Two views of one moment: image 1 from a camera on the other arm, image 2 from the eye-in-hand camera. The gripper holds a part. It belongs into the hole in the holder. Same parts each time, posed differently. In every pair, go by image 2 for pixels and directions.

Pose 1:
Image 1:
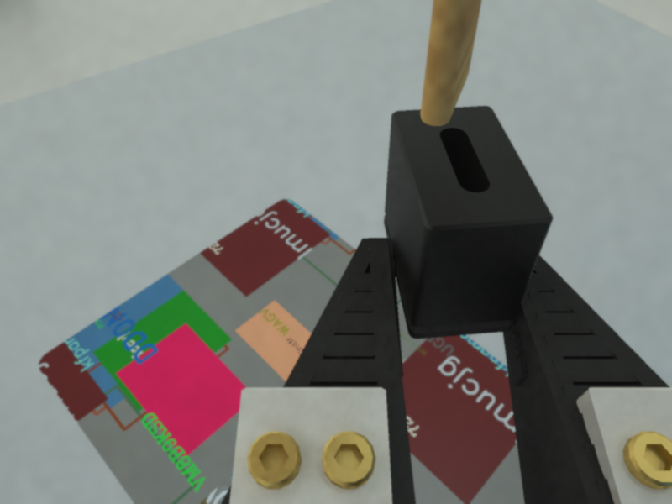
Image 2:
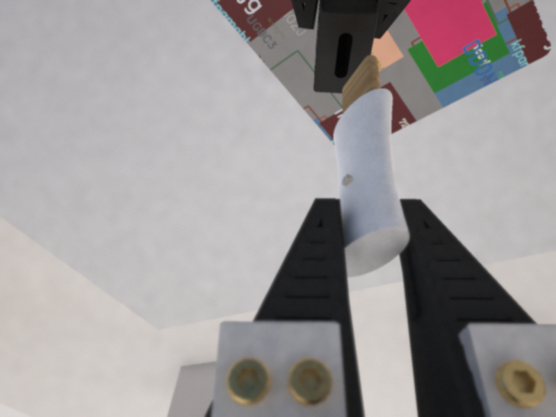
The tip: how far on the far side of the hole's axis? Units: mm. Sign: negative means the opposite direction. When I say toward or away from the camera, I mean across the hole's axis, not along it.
0
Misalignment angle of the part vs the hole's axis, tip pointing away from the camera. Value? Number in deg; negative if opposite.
0
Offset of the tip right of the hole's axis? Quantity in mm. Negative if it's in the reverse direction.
+4
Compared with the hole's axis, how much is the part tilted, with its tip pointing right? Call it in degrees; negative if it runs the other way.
0
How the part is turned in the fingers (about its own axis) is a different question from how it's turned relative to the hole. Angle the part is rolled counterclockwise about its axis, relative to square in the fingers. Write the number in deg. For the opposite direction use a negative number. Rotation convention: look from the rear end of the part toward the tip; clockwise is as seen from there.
-26
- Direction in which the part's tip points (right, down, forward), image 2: [0.08, -0.79, 0.61]

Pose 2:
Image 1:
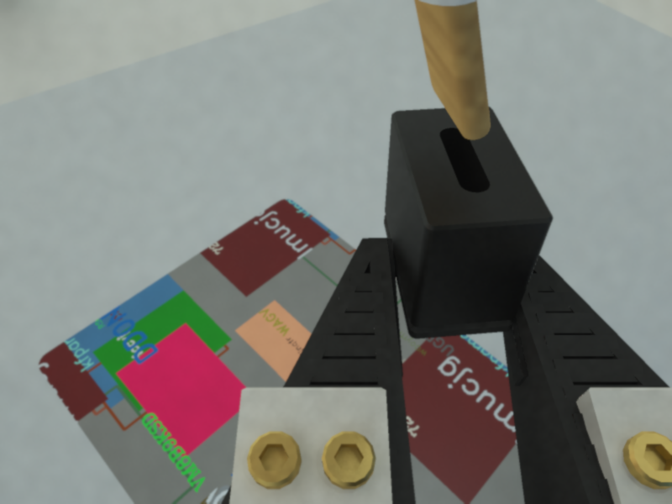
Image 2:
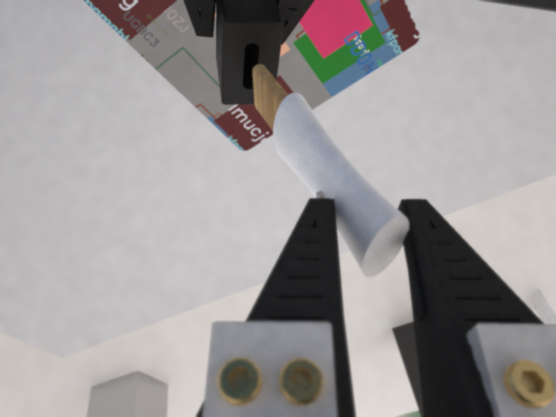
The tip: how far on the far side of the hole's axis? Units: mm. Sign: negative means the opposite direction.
+1
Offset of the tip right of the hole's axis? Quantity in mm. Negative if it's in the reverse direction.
+1
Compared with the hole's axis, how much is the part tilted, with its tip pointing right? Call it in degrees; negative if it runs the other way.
-18
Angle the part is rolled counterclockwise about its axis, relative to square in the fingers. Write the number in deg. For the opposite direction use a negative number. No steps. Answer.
+1
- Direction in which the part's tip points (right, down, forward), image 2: [-0.45, -0.70, 0.55]

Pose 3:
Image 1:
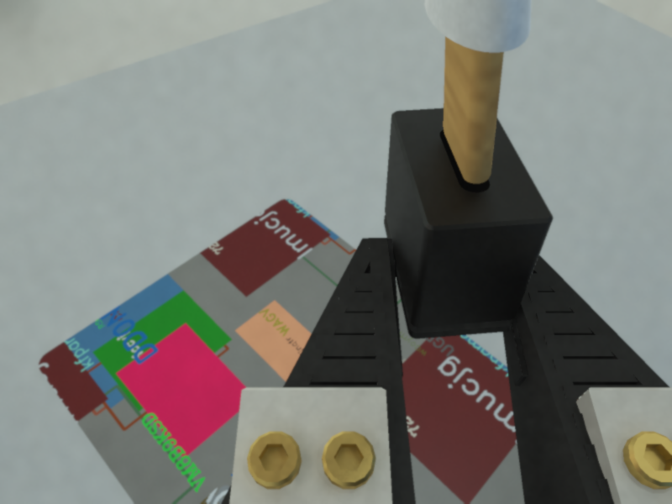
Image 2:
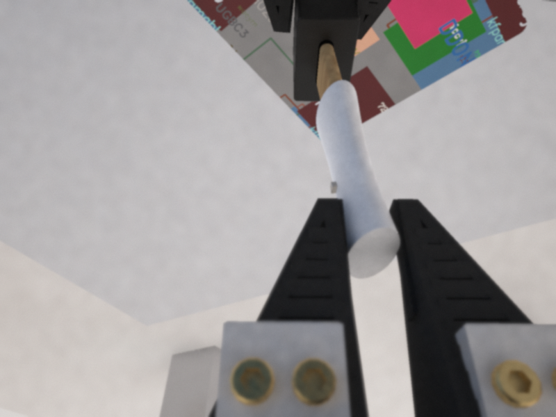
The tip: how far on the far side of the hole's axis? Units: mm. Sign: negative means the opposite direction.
0
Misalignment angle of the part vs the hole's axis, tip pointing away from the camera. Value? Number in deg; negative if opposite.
-2
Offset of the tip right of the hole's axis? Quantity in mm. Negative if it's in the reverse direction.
0
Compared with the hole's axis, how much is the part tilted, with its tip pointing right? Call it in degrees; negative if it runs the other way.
-6
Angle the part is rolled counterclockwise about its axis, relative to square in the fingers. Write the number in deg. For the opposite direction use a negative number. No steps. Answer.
0
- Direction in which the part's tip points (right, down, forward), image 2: [-0.10, -0.82, 0.56]

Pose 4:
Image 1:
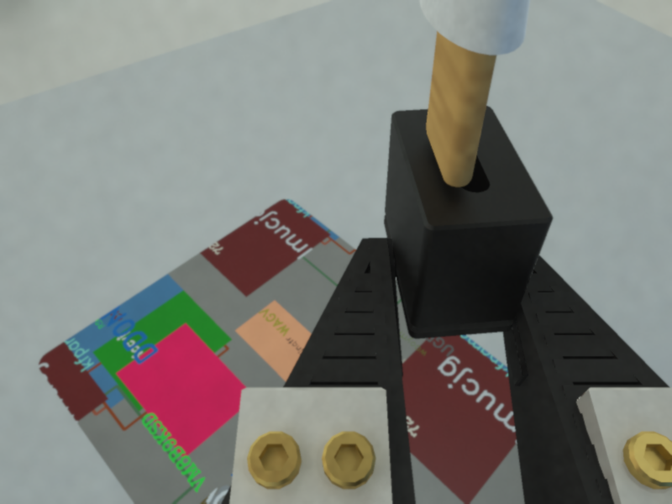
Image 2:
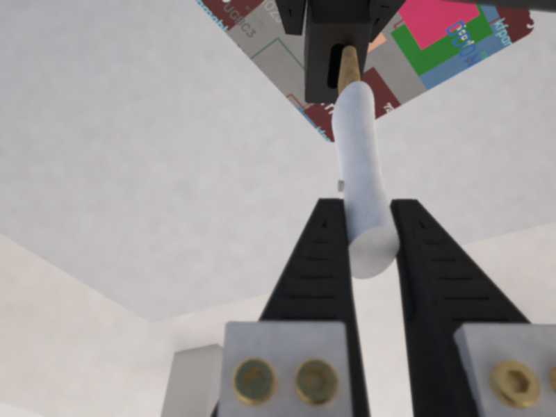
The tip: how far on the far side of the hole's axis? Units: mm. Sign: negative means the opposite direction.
0
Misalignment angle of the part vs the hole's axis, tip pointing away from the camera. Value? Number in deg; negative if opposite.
0
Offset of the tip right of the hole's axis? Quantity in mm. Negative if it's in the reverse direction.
+3
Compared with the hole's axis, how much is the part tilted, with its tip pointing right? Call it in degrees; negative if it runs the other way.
-1
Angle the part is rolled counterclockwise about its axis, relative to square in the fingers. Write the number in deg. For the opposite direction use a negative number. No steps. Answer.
0
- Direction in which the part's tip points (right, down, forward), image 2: [0.01, -0.82, 0.58]

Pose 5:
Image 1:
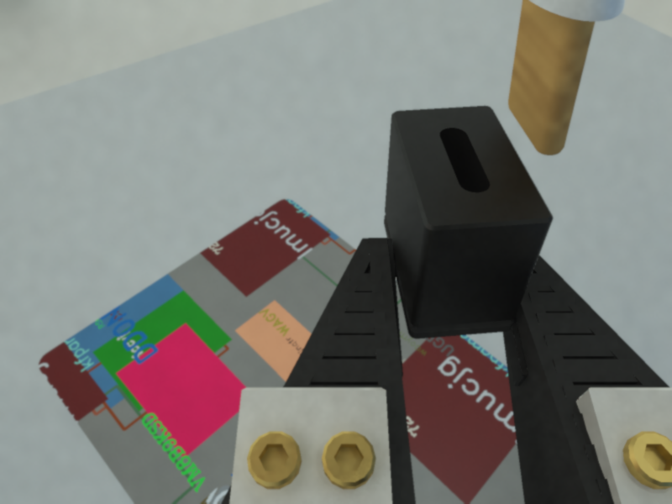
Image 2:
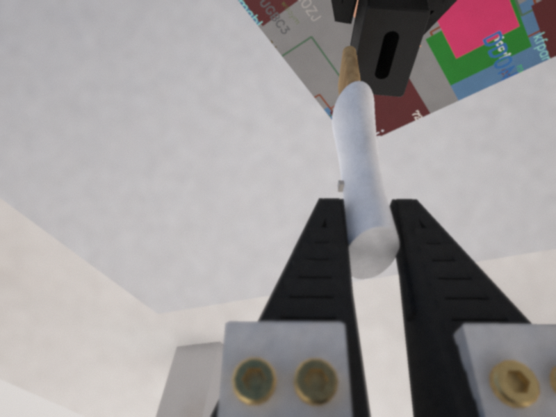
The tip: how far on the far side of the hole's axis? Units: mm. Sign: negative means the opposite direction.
+1
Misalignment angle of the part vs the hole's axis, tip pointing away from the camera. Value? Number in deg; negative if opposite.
-1
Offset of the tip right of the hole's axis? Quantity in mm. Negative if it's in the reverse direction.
-11
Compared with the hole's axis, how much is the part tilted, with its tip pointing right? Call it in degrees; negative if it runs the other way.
-5
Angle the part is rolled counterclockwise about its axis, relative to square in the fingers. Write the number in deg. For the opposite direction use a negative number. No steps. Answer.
0
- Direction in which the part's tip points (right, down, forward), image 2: [0.01, -0.82, 0.58]

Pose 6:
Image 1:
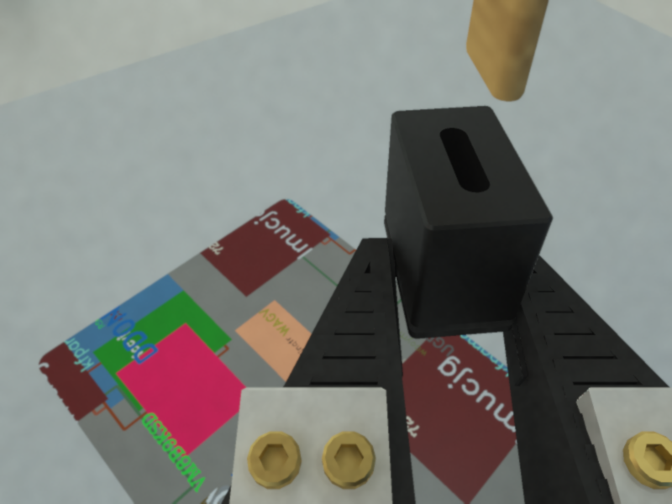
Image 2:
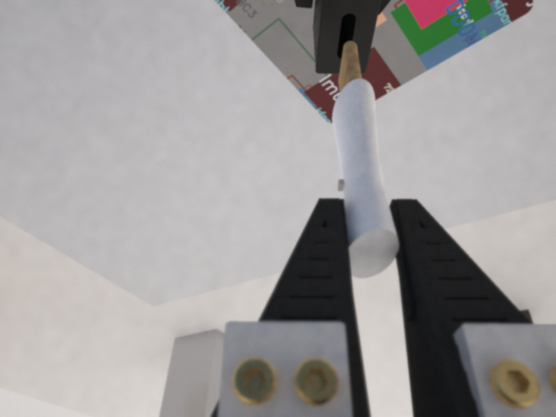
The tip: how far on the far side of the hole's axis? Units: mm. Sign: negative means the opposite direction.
-2
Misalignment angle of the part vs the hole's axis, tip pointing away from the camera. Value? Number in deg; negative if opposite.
0
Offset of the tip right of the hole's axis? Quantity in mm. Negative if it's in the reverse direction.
-1
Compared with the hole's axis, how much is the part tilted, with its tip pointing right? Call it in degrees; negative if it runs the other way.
0
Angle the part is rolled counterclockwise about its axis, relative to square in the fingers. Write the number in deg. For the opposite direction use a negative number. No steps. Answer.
0
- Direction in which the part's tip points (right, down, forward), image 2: [0.01, -0.84, 0.55]
